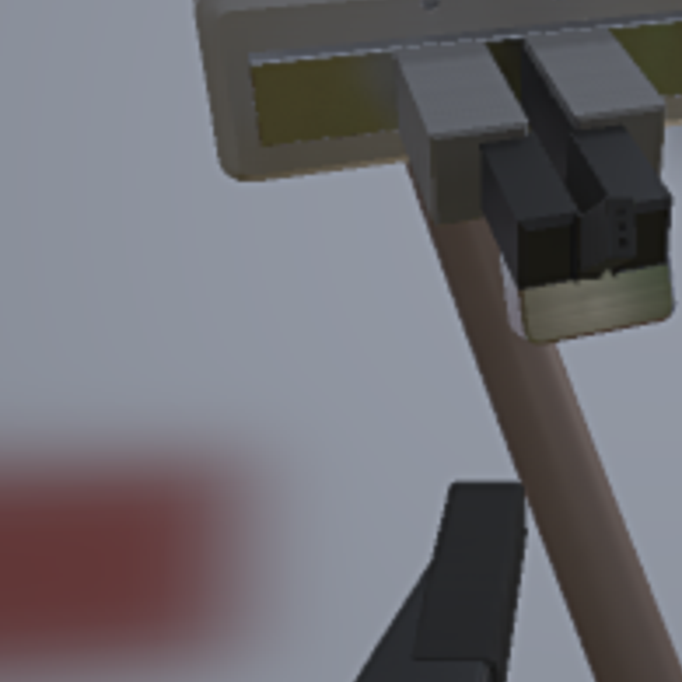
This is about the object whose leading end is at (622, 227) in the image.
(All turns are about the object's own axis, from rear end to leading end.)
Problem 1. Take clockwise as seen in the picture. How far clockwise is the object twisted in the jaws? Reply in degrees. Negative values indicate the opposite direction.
9

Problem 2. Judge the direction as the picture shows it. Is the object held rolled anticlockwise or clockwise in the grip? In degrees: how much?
9 degrees clockwise

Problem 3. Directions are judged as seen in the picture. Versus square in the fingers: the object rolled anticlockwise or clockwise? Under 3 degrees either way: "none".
clockwise

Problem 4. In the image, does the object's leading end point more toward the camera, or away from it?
toward
